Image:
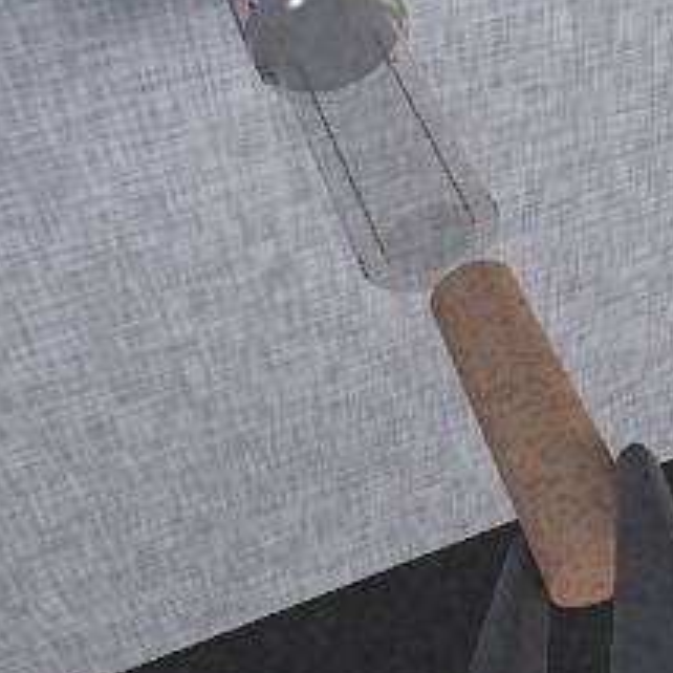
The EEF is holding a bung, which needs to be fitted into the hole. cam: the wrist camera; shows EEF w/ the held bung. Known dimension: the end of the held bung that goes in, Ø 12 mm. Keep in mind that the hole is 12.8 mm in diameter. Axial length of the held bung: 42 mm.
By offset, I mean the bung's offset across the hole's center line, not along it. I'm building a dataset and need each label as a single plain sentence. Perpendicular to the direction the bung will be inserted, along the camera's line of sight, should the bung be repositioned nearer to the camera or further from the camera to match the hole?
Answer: It should be repositioned nearer to the camera.
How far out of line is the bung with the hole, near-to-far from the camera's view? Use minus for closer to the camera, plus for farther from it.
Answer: +1.6 mm
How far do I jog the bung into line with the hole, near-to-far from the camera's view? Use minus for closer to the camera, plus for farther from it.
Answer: -1.6 mm
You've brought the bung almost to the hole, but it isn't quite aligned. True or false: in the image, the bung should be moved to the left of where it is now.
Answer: True
